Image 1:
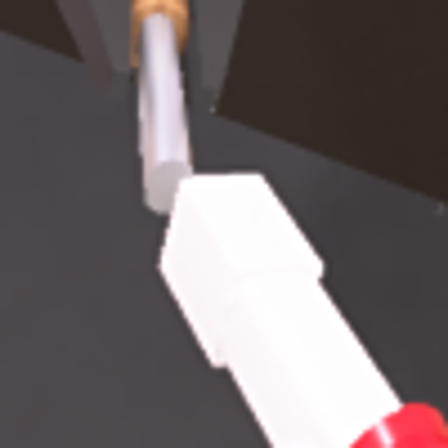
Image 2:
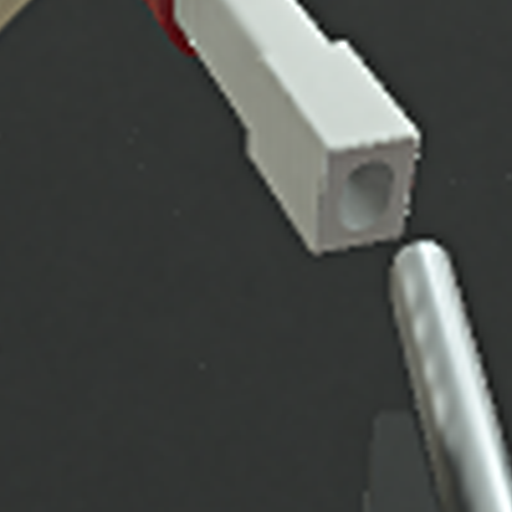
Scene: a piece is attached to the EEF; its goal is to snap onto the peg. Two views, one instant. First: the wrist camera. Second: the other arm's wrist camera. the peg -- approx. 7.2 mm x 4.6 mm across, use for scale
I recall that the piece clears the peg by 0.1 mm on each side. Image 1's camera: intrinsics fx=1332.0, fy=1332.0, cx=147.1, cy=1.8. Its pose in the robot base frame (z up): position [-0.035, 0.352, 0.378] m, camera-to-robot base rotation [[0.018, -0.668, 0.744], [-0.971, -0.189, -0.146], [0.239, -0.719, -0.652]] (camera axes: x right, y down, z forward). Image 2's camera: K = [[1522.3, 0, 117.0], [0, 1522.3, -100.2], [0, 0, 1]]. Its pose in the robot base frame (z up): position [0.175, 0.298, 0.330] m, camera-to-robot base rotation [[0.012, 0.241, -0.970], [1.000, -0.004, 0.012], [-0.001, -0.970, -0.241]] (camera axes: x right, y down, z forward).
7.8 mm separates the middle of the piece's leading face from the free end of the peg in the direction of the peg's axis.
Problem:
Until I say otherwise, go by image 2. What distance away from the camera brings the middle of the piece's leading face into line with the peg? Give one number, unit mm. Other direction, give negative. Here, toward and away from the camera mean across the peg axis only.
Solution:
2.9
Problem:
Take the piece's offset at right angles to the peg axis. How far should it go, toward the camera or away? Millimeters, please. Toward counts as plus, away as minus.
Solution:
-2.9 mm
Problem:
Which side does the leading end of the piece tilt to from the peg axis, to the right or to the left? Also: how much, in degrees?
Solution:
17° right
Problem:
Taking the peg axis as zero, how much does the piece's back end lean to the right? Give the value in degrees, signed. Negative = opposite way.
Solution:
-17
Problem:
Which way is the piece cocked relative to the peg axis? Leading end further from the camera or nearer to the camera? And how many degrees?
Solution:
7° further
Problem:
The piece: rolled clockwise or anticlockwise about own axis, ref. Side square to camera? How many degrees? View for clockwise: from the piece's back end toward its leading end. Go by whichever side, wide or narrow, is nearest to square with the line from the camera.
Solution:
34° anticlockwise
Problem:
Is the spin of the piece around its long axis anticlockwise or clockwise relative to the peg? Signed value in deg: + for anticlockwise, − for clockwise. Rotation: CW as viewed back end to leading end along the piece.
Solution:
2
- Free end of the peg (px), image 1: (168, 186)
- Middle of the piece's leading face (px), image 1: (209, 220)
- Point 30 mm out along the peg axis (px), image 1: (187, 385)
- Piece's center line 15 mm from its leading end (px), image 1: (269, 318)
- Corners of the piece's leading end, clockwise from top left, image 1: (180, 176), (260, 172), (235, 262), (157, 269)
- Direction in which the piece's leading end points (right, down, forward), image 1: [-0.34, -0.48, 0.80]
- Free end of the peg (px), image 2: (419, 276)
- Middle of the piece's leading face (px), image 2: (366, 195)
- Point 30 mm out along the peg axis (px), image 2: (363, 70)
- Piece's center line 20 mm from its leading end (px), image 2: (273, 66)
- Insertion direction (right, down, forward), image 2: [0.01, 0.47, -0.88]
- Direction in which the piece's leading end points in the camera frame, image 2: [0.32, 0.47, -0.82]
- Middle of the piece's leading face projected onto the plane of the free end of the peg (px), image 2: (381, 256)
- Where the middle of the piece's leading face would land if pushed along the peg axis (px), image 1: (203, 176)
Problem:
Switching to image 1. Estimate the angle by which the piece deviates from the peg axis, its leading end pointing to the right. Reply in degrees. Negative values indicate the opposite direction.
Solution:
-17
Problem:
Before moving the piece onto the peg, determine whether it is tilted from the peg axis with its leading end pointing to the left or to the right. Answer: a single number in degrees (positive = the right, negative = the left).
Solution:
-17
